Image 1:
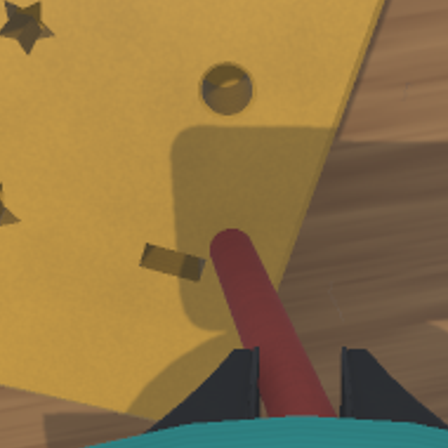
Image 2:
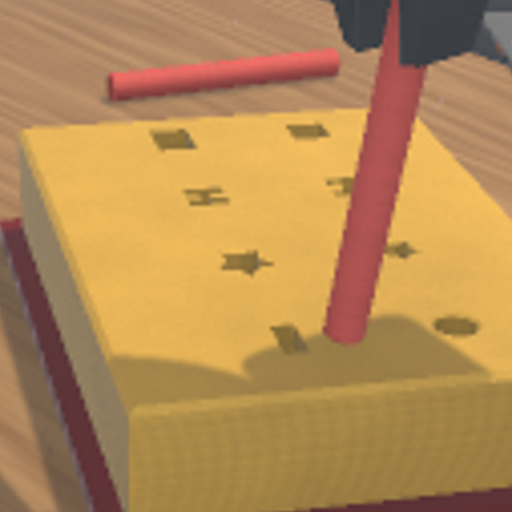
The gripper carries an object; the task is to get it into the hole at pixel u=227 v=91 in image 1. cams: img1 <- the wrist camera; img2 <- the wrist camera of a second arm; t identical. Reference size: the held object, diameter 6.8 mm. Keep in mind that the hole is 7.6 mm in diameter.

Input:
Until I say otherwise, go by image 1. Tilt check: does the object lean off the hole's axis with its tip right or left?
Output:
Left
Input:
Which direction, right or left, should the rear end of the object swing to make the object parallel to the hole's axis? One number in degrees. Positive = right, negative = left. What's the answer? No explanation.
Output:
-6
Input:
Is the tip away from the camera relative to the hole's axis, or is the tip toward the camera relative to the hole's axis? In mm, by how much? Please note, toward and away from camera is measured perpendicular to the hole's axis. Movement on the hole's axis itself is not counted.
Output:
23.6 mm away
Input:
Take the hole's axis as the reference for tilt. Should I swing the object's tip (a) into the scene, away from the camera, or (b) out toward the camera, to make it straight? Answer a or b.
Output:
b
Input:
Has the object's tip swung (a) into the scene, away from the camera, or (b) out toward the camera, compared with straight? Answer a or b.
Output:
a
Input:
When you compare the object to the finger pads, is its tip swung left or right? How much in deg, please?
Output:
11° left
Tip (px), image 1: (230, 248)
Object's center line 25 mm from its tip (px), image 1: (256, 309)
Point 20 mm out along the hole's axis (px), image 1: (232, 130)
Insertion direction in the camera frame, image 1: [-0.13, -0.47, 0.88]
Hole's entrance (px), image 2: (456, 324)
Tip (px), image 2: (343, 334)
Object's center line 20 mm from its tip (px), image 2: (369, 216)
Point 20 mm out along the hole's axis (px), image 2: (472, 207)
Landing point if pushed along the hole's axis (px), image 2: (341, 356)
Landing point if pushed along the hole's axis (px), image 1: (229, 239)
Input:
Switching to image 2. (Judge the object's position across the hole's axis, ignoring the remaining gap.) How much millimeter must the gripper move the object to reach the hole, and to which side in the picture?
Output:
18.1 mm to the right
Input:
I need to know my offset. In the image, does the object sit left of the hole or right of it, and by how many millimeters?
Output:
Left of it, 18.1 mm
